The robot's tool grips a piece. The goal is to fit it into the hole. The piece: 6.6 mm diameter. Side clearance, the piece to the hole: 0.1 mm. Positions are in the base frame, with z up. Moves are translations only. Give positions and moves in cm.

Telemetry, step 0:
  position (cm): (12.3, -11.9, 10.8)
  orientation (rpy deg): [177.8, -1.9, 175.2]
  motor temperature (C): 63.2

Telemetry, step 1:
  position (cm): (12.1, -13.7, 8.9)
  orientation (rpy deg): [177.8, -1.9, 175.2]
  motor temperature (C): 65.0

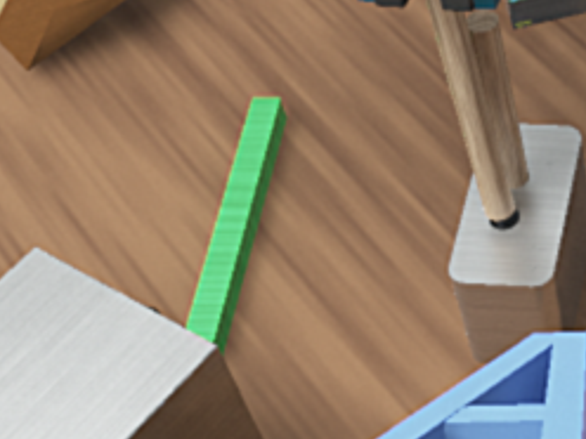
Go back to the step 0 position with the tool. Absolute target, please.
(12.3, -11.9, 10.8)
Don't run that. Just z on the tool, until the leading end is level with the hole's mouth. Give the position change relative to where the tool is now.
(0.0, 0.0, -0.3)
